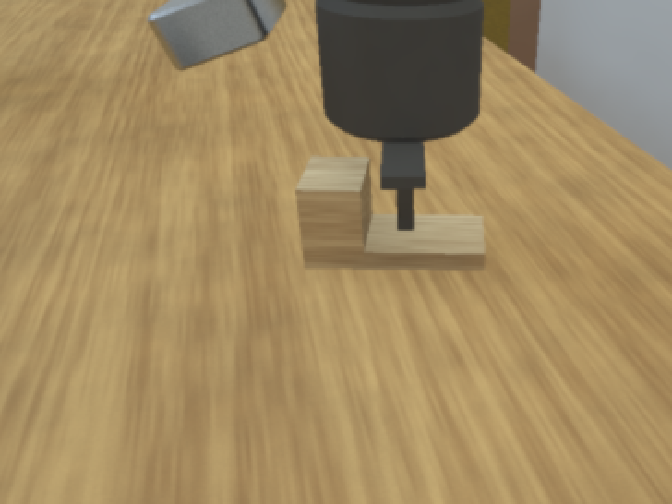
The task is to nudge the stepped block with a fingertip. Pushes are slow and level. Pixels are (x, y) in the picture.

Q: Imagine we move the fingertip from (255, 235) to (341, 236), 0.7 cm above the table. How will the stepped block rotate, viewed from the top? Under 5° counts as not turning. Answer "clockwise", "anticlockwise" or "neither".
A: neither
